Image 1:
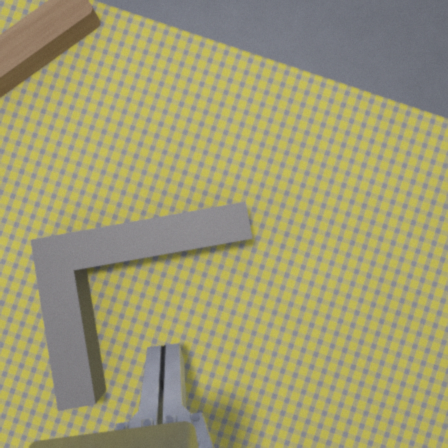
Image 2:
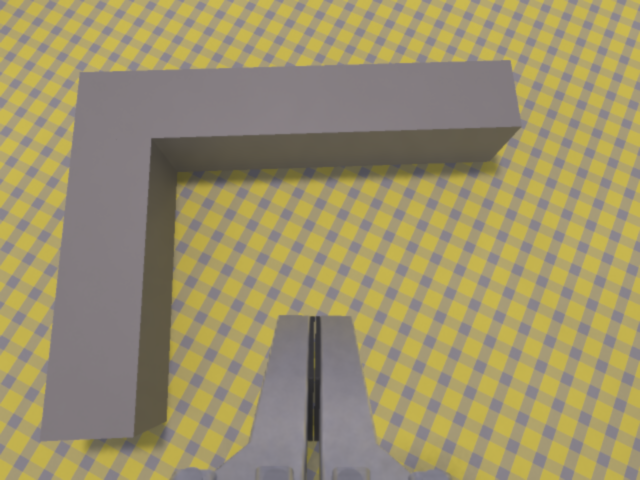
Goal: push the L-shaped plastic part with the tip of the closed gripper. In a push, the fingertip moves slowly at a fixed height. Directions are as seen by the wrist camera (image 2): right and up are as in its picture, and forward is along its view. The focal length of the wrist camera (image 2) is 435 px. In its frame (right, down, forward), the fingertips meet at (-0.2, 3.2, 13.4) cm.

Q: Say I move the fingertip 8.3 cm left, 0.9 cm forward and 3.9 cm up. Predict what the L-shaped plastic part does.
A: It slides, and turns clockwise by about 25° (seen from above).

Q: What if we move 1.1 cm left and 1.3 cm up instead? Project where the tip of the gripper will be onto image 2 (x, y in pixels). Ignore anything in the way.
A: (279, 302)

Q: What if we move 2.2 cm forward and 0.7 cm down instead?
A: (315, 349)
